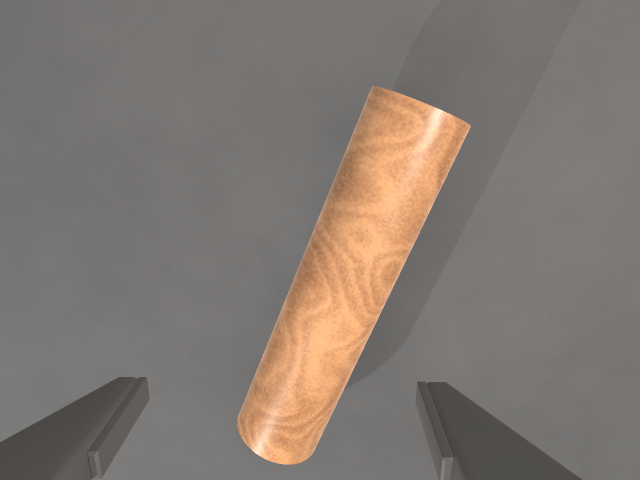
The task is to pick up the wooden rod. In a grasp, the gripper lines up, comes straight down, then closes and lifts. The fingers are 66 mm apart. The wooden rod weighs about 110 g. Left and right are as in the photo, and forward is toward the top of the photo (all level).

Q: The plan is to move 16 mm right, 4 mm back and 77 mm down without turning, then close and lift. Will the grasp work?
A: Yes

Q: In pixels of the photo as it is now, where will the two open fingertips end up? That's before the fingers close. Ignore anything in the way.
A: [258, 283] and [416, 285]

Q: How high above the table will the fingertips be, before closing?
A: 18 mm

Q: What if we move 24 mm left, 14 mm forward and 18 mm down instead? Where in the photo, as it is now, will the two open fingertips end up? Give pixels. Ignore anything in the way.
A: [83, 304] and [319, 307]

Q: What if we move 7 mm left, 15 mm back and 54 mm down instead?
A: [191, 333] and [365, 336]
